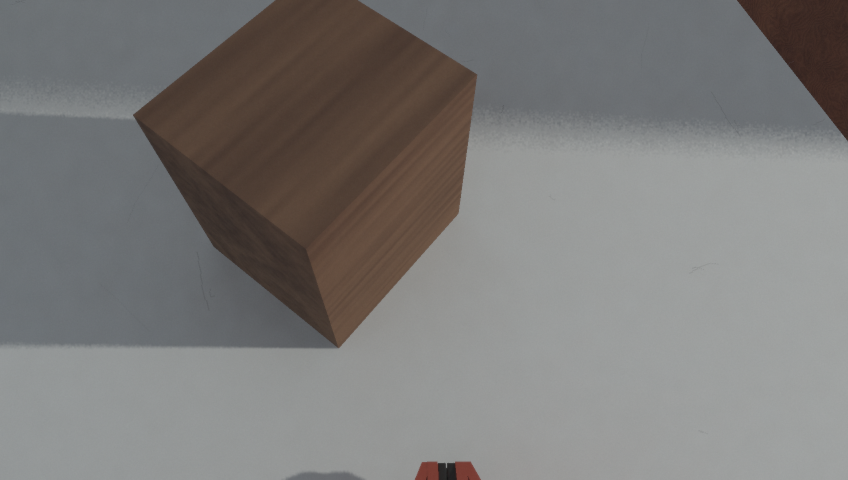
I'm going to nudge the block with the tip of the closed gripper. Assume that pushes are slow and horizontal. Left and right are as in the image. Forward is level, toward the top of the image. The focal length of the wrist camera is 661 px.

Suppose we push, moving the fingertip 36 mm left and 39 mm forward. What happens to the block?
It slides, and turns clockwise by about 10° (seen from above).
